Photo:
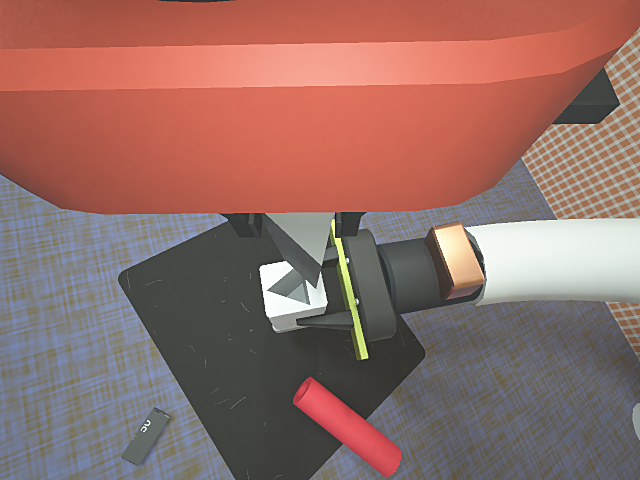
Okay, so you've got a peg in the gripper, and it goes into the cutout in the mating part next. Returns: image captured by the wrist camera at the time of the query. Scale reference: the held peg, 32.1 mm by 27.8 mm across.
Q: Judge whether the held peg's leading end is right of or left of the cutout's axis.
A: right
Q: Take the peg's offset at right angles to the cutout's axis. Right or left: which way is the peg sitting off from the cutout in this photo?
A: right
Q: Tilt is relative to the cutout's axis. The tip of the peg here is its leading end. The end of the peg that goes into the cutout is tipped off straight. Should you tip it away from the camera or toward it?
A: toward
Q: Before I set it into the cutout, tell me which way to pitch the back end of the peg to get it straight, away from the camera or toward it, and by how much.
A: Away from the camera by 11°
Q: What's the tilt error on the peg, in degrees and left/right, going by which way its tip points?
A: 2° right
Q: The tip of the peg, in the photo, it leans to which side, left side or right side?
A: right
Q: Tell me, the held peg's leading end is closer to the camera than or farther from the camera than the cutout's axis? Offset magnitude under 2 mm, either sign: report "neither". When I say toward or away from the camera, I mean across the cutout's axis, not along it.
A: farther
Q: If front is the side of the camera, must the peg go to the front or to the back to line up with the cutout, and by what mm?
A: To the front, 13 mm.
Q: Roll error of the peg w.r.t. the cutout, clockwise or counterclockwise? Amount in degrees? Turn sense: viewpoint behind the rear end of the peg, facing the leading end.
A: 25° clockwise
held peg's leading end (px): (308, 265)
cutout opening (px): (292, 285)
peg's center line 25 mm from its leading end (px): (308, 259)
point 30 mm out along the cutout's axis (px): (291, 273)
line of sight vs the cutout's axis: 15°
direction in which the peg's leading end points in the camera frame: [-0.03, 0.21, 0.98]
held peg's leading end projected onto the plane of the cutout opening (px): (308, 267)
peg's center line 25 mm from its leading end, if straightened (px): (309, 253)
